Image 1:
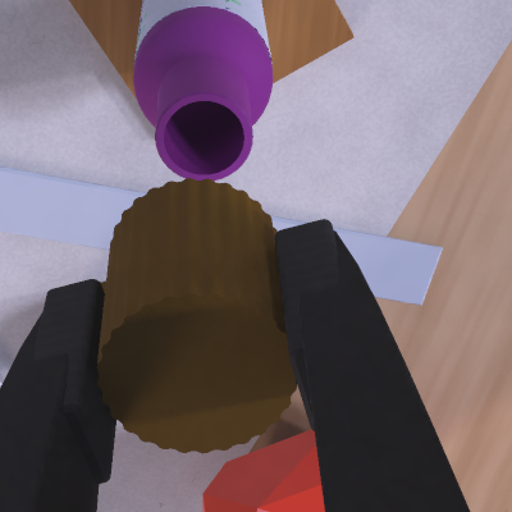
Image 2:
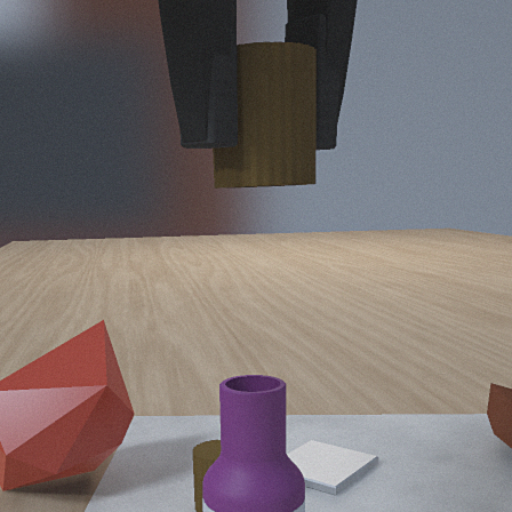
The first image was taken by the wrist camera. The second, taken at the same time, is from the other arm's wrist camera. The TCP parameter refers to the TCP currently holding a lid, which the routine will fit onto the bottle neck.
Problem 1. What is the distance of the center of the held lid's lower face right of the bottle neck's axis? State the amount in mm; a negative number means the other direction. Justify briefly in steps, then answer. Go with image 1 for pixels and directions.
Leading end at (195, 253), bottle neck at (204, 138)
Gap along the axis ≈ 38.6 mm
Pushed straight on, it lands at (195, 115)
Its miss has a component of 8.4 px left
Scale that way ≈ 7.12 px/mm
Offset = 8.4 / 7.12 = 1.2 mm
Answer: -1.2

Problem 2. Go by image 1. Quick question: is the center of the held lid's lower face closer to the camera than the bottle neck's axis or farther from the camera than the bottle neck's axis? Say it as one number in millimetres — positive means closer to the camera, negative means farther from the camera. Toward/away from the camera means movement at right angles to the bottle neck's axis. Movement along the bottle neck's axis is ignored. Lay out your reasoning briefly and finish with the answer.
Image 1: leading end at (195, 253), bottle neck at (204, 138)
Image 2: leading end at (265, 186), bottle neck at (252, 383)
Let g be the gap along the axis, d the offset away from image 1's camera, and s the offset to the right in image 1
s ≈ -1.2 mm
In image 1 it looks 12.5 mm out along the axis: 0.41 g + 0.91 d + 0.01 s = 12.5
In image 2 it looks 36.2 mm out along the axis: 0.96 g + 0.26 d - 0.12 s = 36.2
Solving: g = 38.5 mm, d = -3.6 mm
Answer: 3.6

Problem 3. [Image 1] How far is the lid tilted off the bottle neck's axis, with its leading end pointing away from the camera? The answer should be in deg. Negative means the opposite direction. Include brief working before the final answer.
Leading end at (195, 253)
20 mm back along its center line: (197, 365)
If it were straight, that would be at (195, 361)
The difference has a component of 4.2 px farther from the camera
At about 8.71 px/mm, that's 4.2 / 8.71 = 0.5 mm
Its rear end leans asin(0.5 / 20) = 1° that way, so its leading end points closer to the camera
Answer: -1
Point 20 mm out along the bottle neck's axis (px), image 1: (205, 203)
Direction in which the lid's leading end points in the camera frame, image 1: [-0.01, -0.53, 0.85]
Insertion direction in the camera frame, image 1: [0.00, -0.50, 0.86]
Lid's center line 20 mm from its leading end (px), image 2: (262, 65)
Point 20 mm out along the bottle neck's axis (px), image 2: (251, 286)
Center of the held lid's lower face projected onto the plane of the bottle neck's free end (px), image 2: (265, 387)
